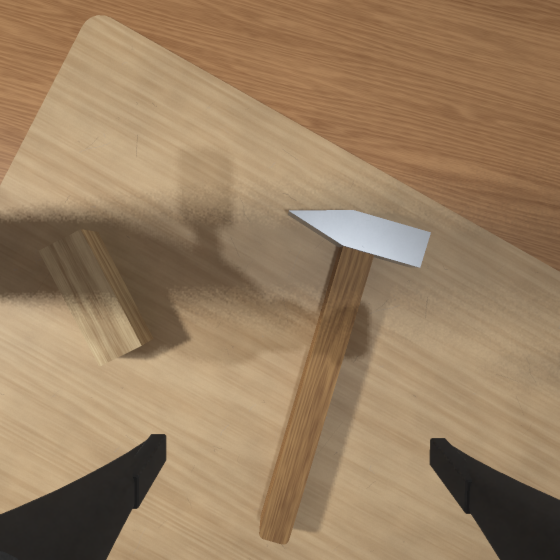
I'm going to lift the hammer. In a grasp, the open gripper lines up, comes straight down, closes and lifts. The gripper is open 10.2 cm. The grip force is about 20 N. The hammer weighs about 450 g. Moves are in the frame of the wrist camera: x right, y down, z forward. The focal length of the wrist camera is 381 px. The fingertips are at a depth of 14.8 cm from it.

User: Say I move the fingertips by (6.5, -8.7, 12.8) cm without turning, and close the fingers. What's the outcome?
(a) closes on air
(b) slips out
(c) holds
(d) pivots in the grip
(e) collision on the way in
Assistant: c

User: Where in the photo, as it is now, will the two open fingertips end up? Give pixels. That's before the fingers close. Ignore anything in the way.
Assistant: (308, 250) and (449, 251)

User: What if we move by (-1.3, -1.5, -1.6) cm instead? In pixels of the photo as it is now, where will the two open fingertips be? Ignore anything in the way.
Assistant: (116, 424) and (410, 428)

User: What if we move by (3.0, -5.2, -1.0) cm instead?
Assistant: (240, 317) and (522, 320)

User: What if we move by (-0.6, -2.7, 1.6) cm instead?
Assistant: (164, 367) and (400, 370)

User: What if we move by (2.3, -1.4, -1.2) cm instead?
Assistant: (221, 422) and (506, 426)

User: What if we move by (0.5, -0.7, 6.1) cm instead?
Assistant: (208, 385) and (394, 388)

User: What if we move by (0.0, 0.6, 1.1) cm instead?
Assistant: (174, 449) and (419, 453)

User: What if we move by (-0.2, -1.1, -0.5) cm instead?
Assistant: (158, 423) and (428, 427)
